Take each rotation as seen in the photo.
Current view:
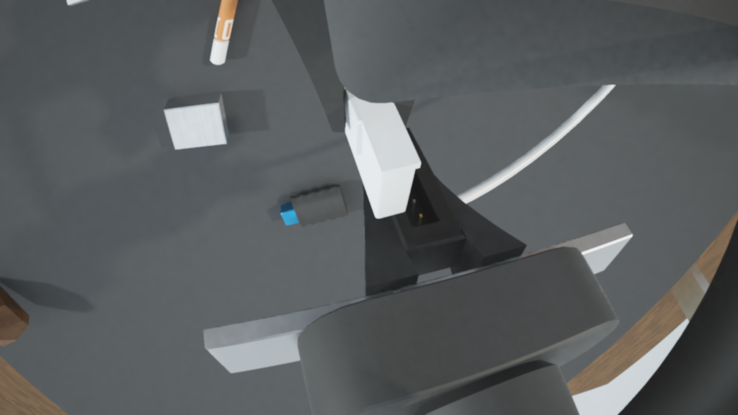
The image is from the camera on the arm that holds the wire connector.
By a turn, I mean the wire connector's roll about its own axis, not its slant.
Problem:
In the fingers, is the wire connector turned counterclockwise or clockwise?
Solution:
counterclockwise
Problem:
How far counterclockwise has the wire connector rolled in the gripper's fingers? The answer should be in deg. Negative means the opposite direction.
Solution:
16
